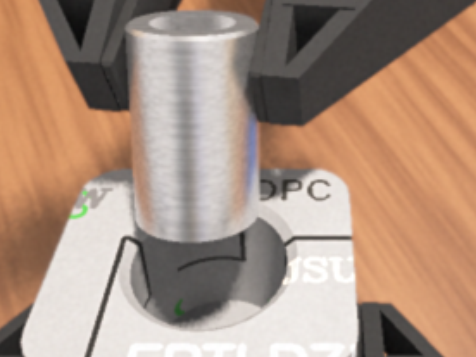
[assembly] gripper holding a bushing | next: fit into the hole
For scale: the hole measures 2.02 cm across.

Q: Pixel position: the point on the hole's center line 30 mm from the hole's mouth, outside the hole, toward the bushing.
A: [185, 56]
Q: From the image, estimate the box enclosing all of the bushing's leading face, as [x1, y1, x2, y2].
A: [135, 184, 259, 242]
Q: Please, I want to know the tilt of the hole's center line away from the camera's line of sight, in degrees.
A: 43
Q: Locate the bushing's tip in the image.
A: [198, 210]
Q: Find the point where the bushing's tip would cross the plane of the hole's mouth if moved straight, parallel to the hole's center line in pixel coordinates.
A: [201, 236]
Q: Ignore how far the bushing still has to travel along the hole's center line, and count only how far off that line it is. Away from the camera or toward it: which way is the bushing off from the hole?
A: away
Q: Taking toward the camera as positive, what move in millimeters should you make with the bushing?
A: 4 mm
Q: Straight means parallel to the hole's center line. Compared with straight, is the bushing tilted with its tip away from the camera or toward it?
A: It's tilted with its tip toward the camera.
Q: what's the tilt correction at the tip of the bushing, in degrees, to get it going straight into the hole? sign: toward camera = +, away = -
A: -16°
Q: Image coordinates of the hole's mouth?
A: [209, 255]
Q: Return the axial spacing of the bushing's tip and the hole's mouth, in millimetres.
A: 5
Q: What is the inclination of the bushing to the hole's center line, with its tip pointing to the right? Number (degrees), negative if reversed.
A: -5
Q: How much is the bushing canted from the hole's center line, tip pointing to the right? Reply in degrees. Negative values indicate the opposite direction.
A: -5
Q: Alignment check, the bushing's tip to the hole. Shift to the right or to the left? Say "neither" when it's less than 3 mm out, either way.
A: neither
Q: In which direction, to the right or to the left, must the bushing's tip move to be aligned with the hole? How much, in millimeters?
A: 1 mm right
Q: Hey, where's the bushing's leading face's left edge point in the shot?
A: [135, 215]
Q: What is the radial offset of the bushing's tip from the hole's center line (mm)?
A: 4
